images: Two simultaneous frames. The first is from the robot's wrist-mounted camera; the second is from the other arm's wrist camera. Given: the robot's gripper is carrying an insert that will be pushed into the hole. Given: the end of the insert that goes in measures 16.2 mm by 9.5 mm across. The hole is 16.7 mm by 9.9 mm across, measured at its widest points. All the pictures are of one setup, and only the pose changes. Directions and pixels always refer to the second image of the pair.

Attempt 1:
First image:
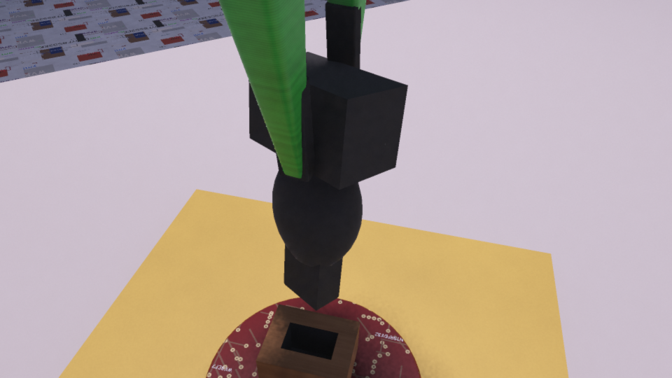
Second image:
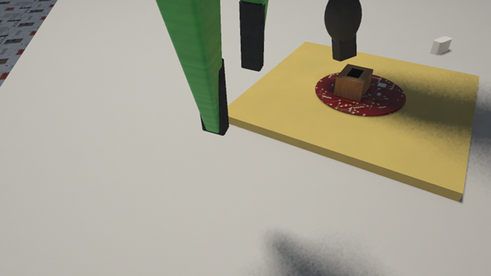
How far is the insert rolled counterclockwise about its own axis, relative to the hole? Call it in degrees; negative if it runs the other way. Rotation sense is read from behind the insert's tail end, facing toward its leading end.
-33
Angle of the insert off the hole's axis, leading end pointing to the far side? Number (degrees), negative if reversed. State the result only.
-3
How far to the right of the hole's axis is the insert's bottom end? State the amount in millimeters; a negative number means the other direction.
-10.3
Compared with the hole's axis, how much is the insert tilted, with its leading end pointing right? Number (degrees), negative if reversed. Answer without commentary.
11
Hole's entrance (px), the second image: (355, 73)
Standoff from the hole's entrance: 12.1 mm

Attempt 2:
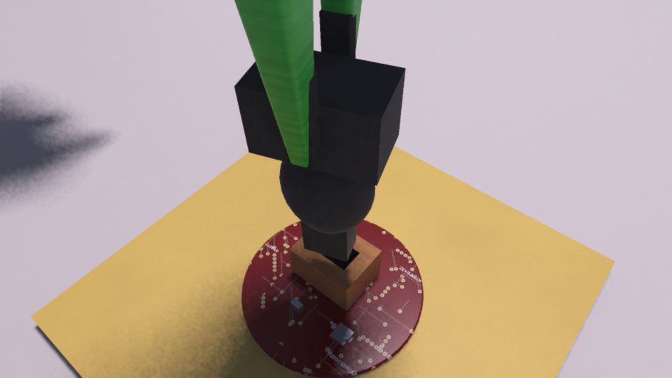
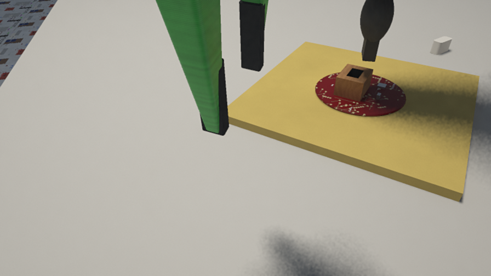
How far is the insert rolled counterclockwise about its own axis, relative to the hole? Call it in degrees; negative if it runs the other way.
19
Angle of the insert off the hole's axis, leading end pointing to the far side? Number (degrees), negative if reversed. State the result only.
1
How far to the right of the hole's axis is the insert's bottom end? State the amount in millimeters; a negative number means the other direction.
7.1
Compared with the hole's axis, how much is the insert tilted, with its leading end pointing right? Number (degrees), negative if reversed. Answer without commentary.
0
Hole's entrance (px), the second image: (355, 73)
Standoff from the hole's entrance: 13.8 mm
